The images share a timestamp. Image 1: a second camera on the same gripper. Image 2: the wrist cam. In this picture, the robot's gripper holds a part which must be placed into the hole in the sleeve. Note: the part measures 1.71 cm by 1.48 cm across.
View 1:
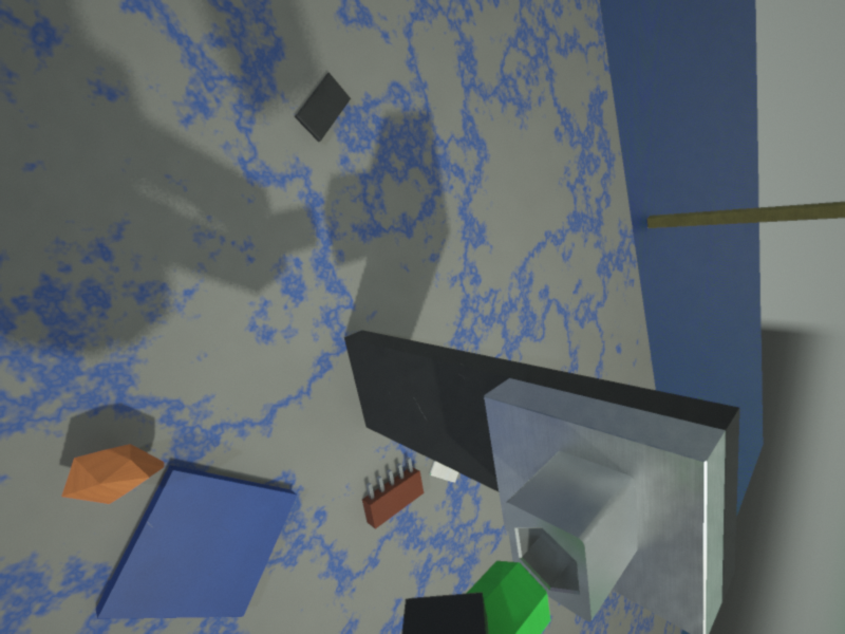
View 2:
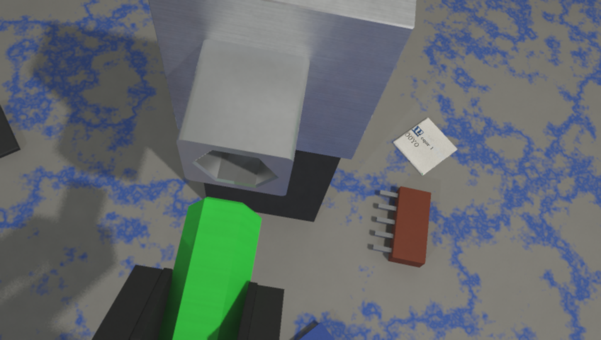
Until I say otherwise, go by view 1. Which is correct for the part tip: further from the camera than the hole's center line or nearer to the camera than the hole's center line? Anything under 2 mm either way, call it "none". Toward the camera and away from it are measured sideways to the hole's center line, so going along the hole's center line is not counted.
none
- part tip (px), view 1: (524, 587)
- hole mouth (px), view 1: (545, 559)
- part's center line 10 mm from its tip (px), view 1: (499, 617)
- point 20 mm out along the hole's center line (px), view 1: (499, 616)
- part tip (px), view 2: (225, 209)
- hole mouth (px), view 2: (235, 170)
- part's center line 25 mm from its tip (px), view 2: (202, 319)
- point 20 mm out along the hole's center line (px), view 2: (218, 250)
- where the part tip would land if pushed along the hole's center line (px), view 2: (234, 169)
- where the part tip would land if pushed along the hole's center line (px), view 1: (546, 559)
